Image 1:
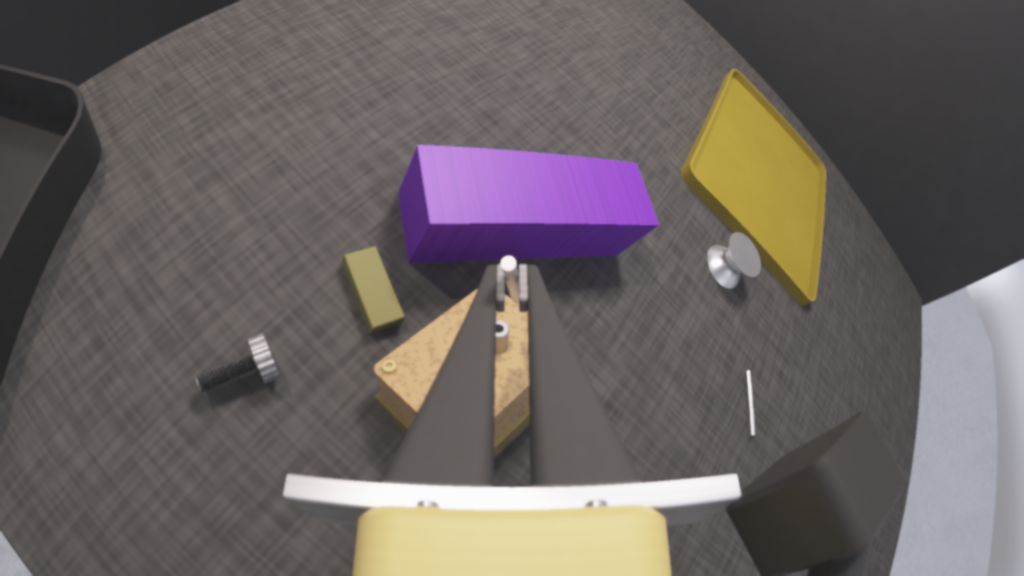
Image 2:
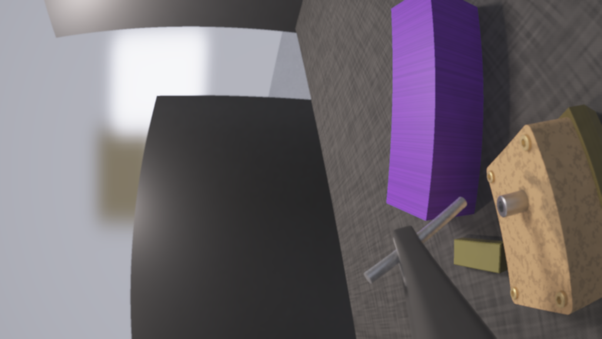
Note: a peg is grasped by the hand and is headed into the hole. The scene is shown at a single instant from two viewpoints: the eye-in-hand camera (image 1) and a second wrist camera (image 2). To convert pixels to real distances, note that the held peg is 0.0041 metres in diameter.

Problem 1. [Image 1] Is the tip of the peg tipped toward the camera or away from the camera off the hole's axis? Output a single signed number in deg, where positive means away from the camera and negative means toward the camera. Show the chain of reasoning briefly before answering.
If it were straight, the peg would be seen about 43° from end-on
It's seen about 13° from end-on
Its back end leans 43 - 13 = 30° toward the camera, so its tip points away from the camera
=> 30
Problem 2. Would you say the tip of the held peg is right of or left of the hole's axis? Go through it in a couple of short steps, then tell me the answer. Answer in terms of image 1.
Tip at (517, 298), hole at (498, 328)
Gap along the axis ≈ 17.0 mm
Pushed straight in, it lands at (514, 327)
Its miss has a component of 16.5 px right
Scale that way ≈ 2.57 px/mm
Offset = 16.5 / 2.57 = 6.4 mm
=> right
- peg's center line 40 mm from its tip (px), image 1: (509, 267)
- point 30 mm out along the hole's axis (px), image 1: (500, 272)
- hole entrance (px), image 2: (500, 206)
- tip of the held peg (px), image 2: (462, 201)
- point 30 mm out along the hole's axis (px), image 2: (429, 223)
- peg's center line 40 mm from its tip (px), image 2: (378, 270)
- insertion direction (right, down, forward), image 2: [0.96, -0.19, -0.22]
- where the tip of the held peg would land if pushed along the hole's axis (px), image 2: (502, 192)
